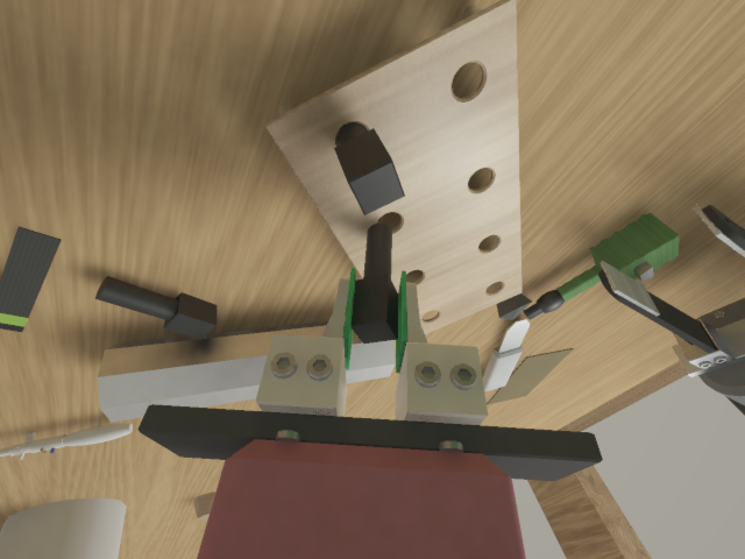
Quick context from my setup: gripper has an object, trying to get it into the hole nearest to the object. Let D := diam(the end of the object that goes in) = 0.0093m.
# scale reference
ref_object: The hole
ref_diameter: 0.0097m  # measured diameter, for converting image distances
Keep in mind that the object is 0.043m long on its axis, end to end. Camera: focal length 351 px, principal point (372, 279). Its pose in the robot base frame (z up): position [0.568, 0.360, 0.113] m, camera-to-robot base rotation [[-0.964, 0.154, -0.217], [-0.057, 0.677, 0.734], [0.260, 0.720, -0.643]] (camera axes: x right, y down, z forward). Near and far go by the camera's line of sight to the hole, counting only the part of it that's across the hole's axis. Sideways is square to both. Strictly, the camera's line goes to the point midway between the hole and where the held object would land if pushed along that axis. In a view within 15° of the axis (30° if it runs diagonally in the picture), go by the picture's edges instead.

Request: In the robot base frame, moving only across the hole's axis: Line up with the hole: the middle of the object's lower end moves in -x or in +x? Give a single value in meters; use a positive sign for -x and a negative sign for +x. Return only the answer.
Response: 0.0043

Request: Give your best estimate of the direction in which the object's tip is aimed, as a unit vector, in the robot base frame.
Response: [-0.31, -0.07, -0.95]

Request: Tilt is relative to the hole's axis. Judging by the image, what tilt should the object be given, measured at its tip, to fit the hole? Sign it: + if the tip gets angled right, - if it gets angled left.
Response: -18°

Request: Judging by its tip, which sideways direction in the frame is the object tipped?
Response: Right

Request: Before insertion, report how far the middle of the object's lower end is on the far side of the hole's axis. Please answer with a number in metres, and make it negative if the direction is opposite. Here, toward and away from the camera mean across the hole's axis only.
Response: 0.0004

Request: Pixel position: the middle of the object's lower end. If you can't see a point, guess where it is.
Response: (379, 232)

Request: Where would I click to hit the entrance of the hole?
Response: (390, 223)

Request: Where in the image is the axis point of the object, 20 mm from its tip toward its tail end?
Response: (377, 274)

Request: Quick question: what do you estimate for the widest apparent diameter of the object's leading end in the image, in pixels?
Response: 25

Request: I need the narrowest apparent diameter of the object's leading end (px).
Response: 18

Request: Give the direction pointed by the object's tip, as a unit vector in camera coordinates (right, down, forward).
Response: [0.05, -0.78, 0.63]

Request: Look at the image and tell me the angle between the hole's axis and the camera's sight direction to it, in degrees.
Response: 43

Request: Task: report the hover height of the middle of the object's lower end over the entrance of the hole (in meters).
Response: 0.0016

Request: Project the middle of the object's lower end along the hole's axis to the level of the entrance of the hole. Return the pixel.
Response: (378, 230)

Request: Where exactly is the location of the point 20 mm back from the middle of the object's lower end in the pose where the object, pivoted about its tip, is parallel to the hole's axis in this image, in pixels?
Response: (396, 270)
